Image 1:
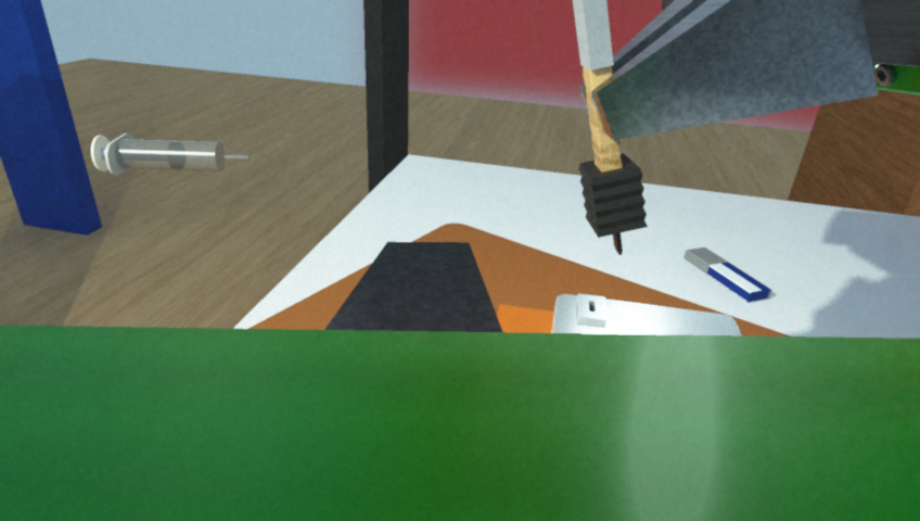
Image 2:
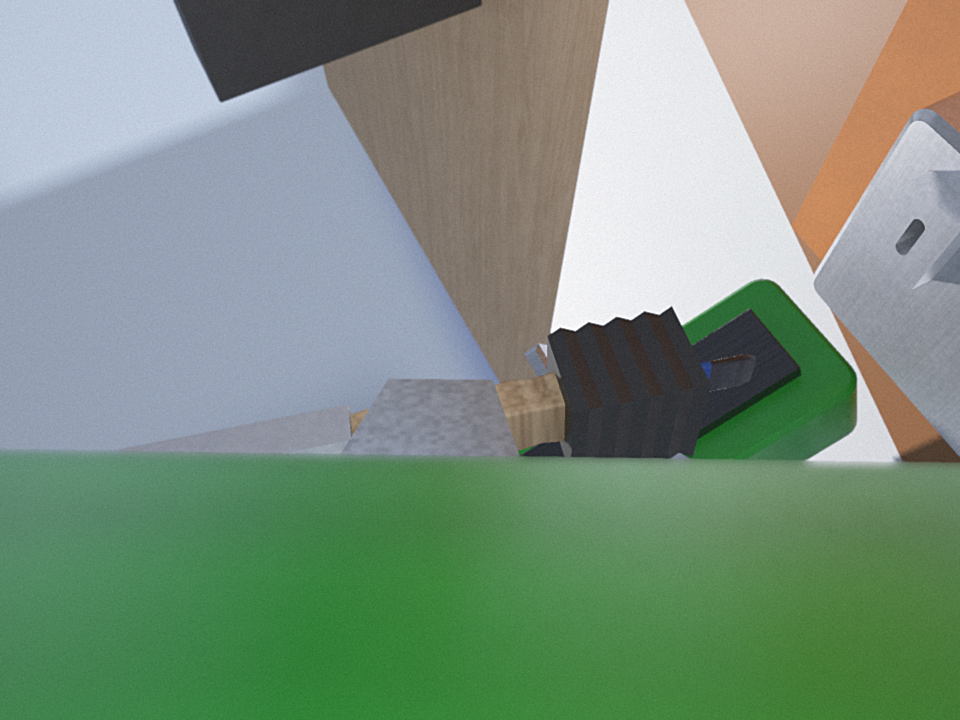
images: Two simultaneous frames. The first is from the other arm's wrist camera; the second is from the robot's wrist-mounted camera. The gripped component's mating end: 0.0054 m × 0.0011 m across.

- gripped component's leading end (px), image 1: [618, 251]
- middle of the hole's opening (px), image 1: [592, 306]
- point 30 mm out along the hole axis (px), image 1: [609, 213]
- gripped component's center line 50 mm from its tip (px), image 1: [595, 57]
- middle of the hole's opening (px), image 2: [909, 237]
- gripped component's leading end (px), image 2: [751, 368]
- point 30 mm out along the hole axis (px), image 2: [701, 341]
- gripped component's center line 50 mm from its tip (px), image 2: [343, 449]
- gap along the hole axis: 22.7 mm
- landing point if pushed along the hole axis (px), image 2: [897, 292]
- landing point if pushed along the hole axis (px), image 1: [604, 322]

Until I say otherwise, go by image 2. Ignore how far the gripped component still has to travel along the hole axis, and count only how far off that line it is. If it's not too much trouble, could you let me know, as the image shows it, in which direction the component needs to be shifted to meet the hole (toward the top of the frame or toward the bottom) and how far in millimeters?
Toward the top of the frame, 5.4 mm

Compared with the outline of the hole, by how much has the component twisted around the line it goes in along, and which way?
Anticlockwise, 12°.

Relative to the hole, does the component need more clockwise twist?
Yes.

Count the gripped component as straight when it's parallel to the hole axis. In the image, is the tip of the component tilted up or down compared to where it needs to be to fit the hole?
down

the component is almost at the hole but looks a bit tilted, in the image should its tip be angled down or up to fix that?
its tip should be angled up.

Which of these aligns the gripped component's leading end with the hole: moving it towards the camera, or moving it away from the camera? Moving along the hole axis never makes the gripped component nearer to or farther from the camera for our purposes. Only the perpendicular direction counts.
towards

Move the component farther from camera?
No

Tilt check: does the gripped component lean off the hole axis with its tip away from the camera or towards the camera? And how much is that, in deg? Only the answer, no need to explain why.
towards, 5°

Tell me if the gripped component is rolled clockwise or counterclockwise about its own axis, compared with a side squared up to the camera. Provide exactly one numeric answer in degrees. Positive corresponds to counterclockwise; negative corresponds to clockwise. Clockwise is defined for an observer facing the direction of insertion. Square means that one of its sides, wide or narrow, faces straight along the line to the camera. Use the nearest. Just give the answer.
35

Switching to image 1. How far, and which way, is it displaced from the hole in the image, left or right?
4.2 mm right

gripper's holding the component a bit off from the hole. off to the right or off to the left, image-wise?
to the right
